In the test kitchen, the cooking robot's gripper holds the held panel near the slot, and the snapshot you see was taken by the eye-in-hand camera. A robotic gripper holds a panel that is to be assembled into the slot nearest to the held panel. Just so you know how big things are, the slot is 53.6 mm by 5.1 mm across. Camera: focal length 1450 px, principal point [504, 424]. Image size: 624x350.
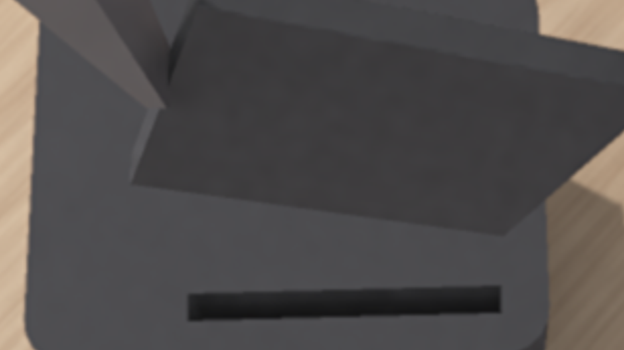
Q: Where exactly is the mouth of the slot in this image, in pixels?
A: [344, 303]

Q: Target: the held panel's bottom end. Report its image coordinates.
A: [325, 197]

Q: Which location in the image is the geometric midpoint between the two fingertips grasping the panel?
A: [405, 82]

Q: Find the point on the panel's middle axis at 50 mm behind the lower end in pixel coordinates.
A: [445, 37]

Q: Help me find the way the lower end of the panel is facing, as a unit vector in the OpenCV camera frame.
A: [-0.37, 0.20, 0.91]

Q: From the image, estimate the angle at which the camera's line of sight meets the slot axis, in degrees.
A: 19°

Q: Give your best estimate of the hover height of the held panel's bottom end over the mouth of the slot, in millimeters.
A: 47.5 mm

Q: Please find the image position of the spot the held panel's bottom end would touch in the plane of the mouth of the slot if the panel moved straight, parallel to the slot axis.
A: [359, 302]

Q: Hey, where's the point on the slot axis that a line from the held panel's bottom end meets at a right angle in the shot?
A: [307, 197]

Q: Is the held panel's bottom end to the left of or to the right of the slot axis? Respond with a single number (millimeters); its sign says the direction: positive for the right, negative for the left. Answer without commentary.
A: +2.4

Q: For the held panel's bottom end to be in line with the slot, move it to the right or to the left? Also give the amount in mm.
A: left, 2.4 mm

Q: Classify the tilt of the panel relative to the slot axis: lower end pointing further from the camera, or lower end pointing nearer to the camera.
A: further

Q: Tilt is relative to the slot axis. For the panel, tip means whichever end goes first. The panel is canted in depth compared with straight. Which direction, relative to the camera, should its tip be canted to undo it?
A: Toward the camera

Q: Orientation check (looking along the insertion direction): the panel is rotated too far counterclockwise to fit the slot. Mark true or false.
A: False

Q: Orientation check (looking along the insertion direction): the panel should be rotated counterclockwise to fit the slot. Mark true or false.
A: True

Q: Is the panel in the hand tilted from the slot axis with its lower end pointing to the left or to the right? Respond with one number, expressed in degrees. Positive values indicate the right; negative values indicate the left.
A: -20

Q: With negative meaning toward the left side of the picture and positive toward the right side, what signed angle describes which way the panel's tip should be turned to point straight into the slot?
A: +20°
